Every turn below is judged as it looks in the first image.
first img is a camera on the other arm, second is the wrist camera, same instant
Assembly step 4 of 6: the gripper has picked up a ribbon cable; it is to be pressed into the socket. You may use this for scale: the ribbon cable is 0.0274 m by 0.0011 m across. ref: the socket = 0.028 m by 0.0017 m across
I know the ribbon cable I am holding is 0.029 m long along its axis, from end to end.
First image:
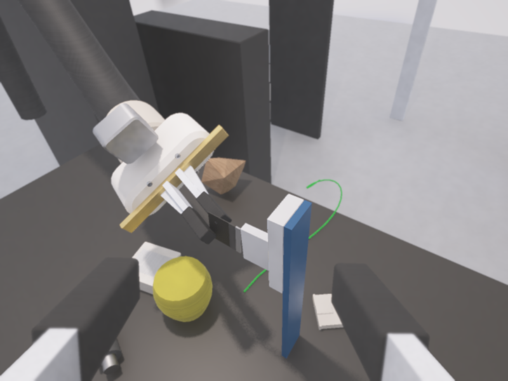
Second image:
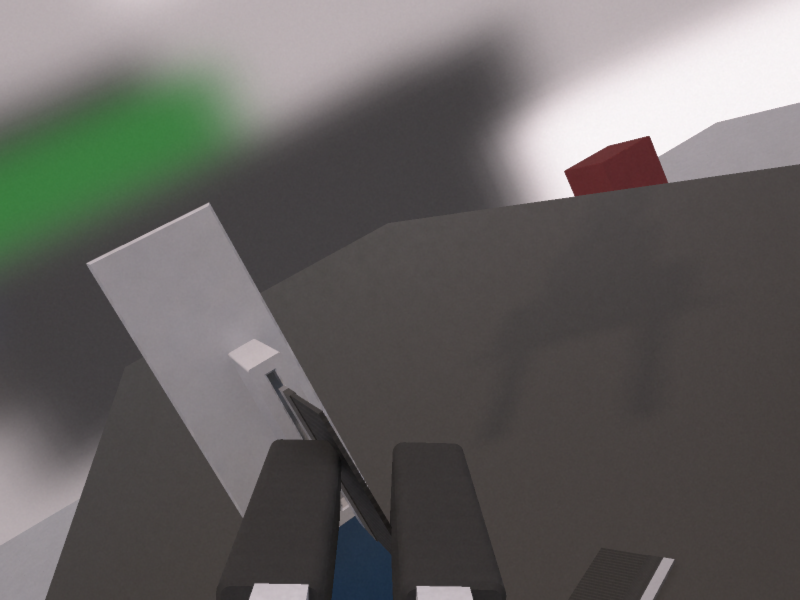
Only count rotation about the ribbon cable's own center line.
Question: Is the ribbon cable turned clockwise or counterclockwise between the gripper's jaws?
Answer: clockwise
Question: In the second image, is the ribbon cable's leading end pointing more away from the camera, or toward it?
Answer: away
